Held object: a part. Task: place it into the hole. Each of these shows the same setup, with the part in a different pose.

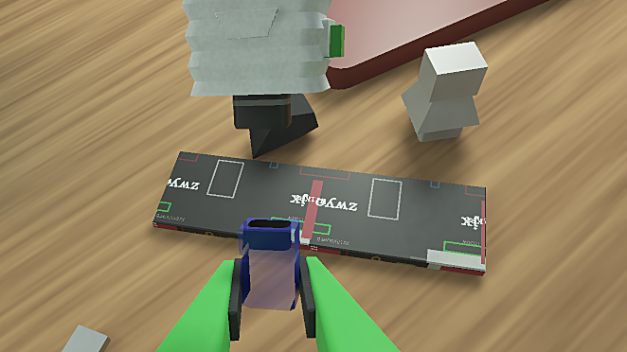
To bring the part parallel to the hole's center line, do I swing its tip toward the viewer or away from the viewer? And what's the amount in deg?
0.0 deg
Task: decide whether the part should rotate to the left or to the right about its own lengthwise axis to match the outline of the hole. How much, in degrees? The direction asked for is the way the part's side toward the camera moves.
2.8 deg right
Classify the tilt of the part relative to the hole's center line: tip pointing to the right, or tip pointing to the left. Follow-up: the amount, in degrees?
0.0 deg
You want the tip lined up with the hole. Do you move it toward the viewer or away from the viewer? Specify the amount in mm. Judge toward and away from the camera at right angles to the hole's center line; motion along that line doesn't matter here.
26 mm away
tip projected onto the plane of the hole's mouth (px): [267, 262]

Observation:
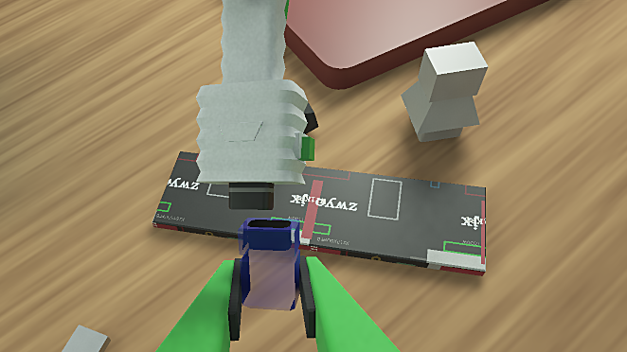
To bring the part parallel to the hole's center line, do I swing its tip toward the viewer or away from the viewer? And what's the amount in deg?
16.4 deg away
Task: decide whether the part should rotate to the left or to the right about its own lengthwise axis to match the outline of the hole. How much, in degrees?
7.2 deg right
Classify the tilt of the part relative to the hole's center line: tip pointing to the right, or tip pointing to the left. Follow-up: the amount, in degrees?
3.4 deg left
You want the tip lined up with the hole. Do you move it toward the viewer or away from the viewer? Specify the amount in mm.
9 mm away
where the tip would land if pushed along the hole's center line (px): [252, 236]

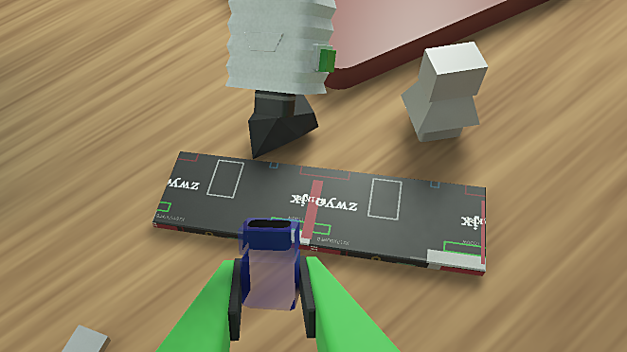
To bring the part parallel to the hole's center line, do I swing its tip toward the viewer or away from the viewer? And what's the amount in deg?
0.3 deg toward
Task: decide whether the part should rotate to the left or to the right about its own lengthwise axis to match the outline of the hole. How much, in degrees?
19.7 deg right
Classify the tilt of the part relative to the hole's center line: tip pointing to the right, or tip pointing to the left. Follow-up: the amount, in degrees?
6.2 deg left
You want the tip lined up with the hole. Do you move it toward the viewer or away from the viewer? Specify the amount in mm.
12 mm toward
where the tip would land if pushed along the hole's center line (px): [276, 210]

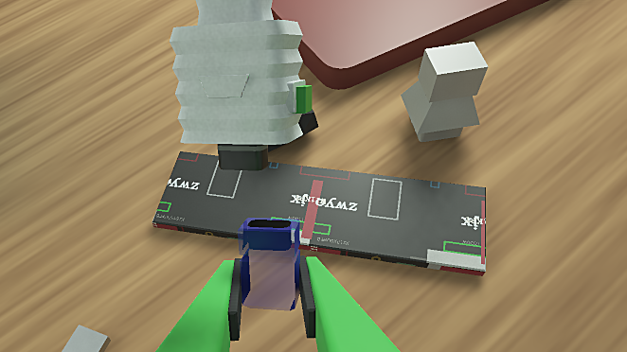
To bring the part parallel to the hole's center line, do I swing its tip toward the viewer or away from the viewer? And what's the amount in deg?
0.0 deg
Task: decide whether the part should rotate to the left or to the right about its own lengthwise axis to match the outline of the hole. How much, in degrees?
7.7 deg right
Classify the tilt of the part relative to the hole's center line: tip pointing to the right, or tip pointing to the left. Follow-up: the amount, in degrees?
0.0 deg
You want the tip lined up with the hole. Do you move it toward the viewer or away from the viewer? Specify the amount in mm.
16 mm away
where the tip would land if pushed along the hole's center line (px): [247, 246]

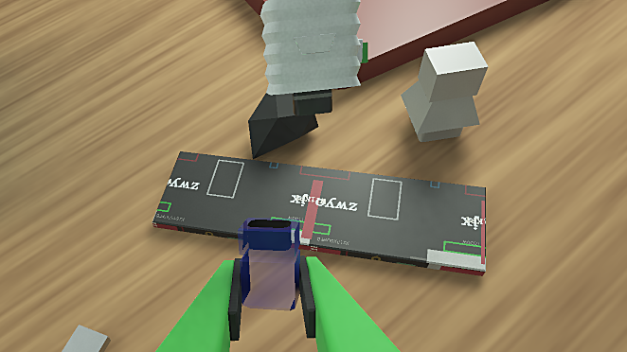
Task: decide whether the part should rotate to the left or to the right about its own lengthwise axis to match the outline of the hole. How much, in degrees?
16.9 deg left
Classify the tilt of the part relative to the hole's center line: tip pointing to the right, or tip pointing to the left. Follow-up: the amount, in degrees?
2.8 deg right
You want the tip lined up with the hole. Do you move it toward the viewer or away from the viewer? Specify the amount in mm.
19 mm toward
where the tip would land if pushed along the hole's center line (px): [312, 202]

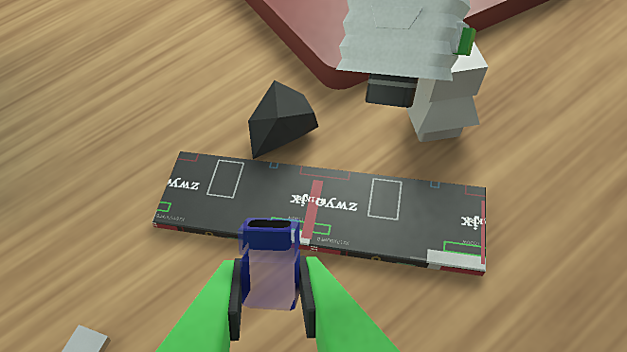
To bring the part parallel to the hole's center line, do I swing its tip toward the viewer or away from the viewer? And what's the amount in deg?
1.3 deg away
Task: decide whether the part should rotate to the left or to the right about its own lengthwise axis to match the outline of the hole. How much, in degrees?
17.6 deg right
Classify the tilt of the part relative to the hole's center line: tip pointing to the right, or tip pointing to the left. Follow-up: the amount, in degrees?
7.5 deg left
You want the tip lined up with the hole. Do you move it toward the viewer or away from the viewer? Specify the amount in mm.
0 mm
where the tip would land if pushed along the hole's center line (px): [380, 223]
